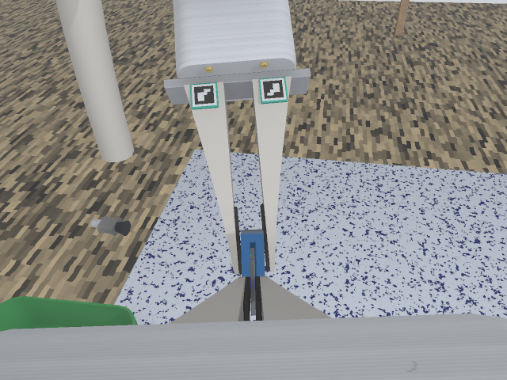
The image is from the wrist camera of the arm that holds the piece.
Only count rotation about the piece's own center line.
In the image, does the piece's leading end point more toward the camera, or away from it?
away

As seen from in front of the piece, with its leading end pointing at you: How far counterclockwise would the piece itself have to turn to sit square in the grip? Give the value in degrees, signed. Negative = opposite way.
0
